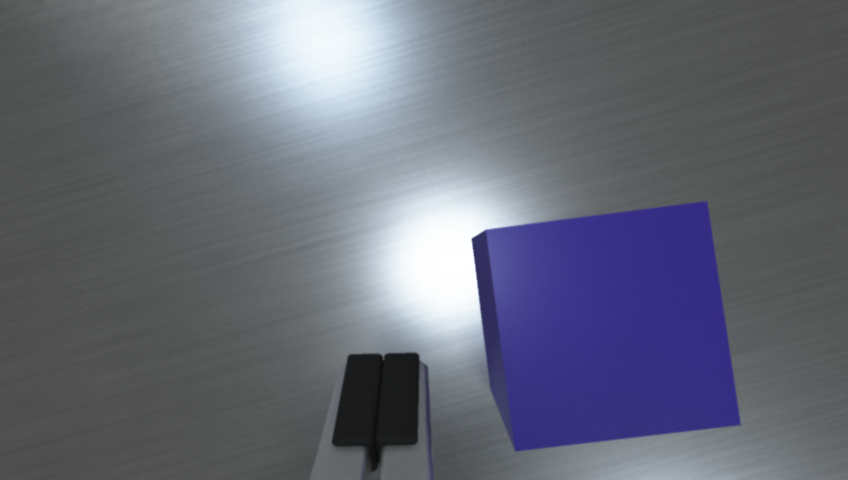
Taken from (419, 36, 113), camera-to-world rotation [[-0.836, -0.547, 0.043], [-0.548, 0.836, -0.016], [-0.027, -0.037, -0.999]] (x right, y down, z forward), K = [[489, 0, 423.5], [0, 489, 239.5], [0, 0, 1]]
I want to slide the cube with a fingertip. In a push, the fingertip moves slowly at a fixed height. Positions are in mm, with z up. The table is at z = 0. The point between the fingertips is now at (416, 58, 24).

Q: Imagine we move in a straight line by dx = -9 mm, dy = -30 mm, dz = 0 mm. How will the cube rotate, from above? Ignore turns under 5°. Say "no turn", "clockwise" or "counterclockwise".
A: clockwise

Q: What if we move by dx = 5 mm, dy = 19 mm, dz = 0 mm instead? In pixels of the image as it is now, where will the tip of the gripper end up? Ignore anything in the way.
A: (303, 437)

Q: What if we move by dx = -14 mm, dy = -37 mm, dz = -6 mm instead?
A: (554, 237)

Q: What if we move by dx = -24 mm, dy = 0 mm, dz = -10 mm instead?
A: (488, 422)
